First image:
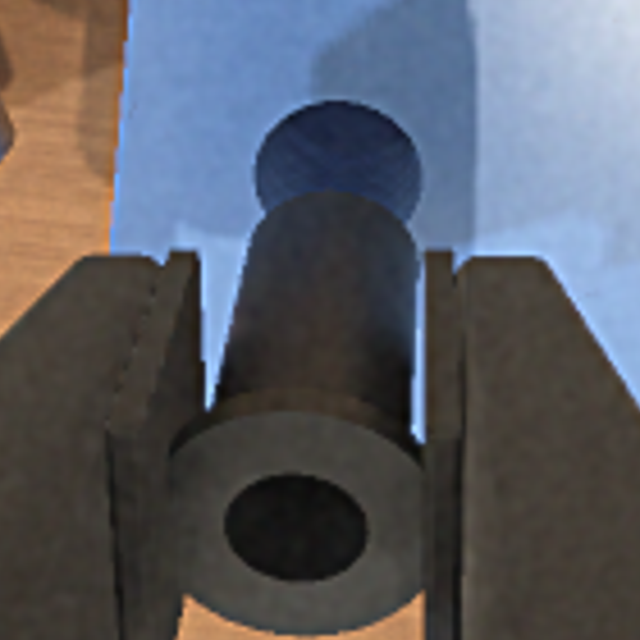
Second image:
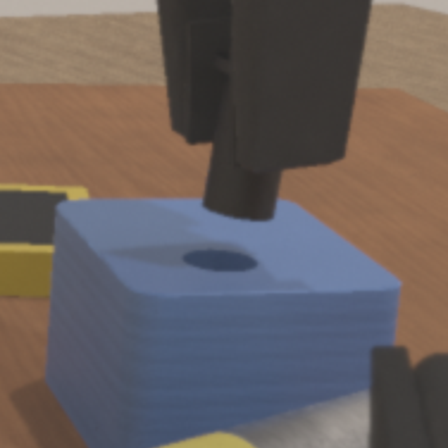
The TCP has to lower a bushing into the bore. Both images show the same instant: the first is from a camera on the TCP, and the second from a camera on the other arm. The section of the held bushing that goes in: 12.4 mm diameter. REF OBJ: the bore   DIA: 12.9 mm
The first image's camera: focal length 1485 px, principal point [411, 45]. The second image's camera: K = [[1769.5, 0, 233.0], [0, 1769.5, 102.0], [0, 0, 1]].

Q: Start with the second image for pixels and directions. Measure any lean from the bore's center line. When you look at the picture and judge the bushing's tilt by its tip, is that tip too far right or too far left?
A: The tip is too far left.

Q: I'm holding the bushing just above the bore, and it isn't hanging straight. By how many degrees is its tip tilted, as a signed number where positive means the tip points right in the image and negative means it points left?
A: -5°

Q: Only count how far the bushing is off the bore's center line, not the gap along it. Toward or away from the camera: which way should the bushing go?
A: Toward the camera

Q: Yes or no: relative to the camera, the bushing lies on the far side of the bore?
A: Yes

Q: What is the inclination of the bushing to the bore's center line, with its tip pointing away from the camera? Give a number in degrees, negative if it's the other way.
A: -2

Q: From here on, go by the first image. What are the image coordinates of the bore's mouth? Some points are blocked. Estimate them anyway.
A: [338, 178]

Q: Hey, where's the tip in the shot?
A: [333, 264]

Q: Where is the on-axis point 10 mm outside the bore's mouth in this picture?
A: [329, 241]

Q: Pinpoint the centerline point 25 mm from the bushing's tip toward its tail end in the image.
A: [297, 520]

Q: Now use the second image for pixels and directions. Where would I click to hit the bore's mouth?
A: [220, 260]

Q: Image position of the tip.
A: [237, 210]

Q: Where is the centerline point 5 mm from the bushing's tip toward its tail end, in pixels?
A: [243, 182]

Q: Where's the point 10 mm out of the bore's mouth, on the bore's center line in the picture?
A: [225, 203]

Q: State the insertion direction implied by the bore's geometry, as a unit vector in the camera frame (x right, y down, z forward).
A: [-0.08, 0.98, 0.20]

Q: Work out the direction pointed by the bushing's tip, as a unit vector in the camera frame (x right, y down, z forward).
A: [-0.18, 0.97, 0.17]

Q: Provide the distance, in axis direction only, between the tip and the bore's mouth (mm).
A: 8.6 mm

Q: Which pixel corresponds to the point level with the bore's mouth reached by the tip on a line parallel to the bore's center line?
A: [233, 259]

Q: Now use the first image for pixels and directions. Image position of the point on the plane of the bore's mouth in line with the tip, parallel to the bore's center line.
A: [340, 209]

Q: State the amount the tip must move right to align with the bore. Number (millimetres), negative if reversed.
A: -0.4
